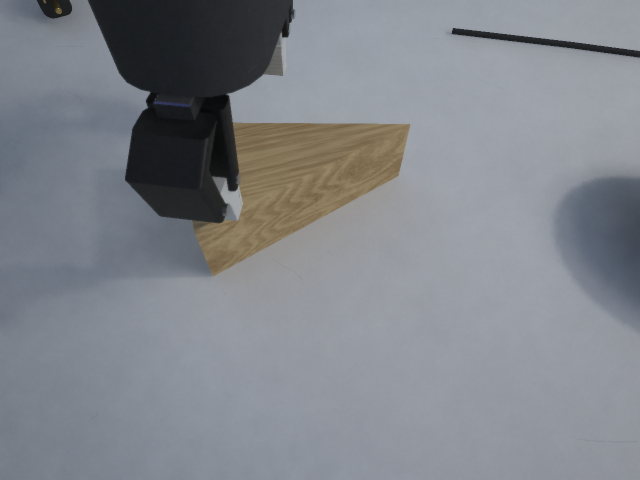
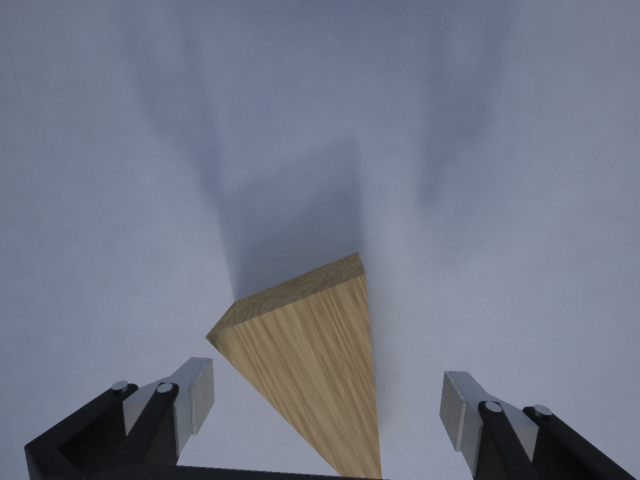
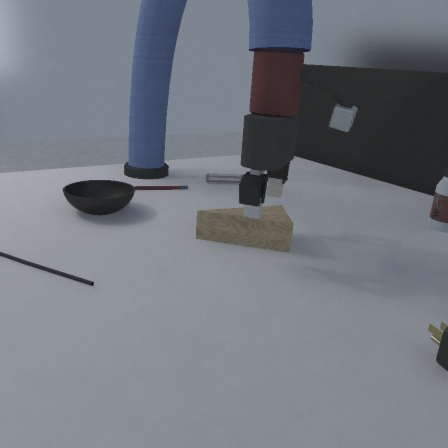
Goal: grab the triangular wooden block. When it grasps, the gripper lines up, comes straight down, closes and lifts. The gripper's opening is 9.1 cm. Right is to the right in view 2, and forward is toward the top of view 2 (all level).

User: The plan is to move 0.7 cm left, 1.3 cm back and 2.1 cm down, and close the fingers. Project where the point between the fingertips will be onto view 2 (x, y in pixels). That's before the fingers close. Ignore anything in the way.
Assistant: (312, 381)

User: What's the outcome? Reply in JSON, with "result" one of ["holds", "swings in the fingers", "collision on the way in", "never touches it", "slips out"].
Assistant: {"result": "holds"}

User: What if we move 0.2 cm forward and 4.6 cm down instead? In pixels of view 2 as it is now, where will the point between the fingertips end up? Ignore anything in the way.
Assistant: (328, 327)

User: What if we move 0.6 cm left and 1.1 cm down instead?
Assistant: (314, 369)

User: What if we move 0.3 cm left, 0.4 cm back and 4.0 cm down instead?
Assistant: (321, 342)

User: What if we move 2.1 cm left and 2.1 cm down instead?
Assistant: (282, 356)
